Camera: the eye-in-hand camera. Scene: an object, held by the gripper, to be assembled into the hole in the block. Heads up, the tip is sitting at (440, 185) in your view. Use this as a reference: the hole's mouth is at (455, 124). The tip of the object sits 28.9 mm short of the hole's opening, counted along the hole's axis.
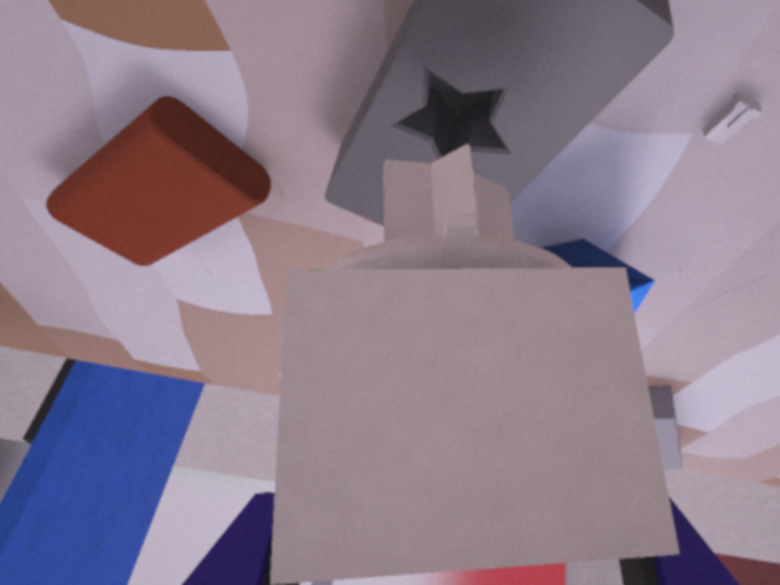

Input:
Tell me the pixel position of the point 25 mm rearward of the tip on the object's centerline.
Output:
(446, 279)
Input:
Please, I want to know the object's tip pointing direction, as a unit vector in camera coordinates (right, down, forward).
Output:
[-0.07, -0.91, 0.41]
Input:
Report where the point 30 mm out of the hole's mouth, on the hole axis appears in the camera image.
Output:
(442, 205)
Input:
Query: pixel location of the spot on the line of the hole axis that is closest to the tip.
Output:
(442, 201)
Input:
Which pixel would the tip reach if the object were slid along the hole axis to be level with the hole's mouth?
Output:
(454, 107)
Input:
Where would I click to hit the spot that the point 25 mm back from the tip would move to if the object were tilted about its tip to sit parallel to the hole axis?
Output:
(425, 270)
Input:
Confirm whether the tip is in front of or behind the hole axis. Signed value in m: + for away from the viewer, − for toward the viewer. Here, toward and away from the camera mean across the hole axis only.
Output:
-0.0053
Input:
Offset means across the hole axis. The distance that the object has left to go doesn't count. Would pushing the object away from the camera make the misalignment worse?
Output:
No
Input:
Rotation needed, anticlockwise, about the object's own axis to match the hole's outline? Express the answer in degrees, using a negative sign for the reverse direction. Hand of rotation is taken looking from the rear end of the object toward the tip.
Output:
-23
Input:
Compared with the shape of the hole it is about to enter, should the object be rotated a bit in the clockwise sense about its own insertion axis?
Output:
Yes
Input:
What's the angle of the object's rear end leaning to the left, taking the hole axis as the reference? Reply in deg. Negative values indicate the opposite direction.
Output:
-11
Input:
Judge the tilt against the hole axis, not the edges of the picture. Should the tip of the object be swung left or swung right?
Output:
It should be swung right.
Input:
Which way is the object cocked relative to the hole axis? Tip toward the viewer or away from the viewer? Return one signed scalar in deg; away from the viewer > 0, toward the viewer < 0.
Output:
-6
